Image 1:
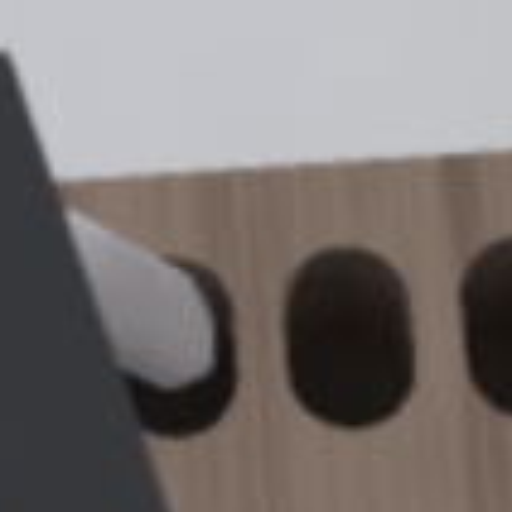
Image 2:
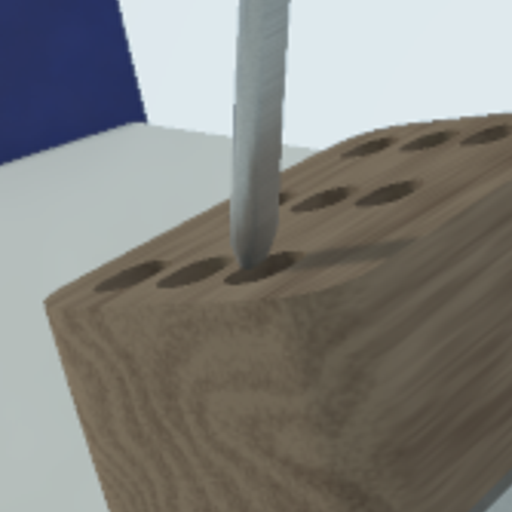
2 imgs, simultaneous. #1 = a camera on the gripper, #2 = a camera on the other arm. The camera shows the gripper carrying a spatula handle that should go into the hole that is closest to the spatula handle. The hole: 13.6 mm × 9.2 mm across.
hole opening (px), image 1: [172, 347]
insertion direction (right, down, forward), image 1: [0.18, 0.29, 0.94]
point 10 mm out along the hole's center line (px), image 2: [247, 197]
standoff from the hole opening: 0.0011 m
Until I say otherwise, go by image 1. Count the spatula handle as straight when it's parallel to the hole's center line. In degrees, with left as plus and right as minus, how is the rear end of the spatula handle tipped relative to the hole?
+23°
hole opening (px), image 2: [265, 267]
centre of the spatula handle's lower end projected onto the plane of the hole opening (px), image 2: [255, 268]
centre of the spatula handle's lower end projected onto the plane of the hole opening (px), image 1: [197, 345]
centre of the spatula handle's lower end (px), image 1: [196, 342]
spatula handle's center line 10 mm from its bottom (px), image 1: [132, 308]
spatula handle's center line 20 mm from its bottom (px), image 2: [258, 128]
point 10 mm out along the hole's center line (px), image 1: [163, 319]
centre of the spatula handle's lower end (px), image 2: [253, 260]
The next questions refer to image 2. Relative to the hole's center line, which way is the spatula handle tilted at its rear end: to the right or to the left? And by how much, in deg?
14 deg right
